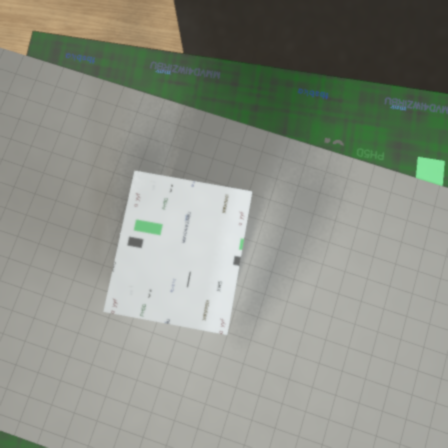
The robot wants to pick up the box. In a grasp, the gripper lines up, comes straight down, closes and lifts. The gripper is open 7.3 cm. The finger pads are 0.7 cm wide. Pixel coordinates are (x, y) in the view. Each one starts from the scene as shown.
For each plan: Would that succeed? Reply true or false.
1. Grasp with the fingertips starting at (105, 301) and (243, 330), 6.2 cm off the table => true
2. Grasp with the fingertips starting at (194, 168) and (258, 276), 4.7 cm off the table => false
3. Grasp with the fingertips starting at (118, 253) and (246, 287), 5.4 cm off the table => true
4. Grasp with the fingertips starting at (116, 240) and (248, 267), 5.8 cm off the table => true
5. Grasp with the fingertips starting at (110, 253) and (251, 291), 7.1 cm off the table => true
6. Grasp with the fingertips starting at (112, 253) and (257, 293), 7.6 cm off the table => true
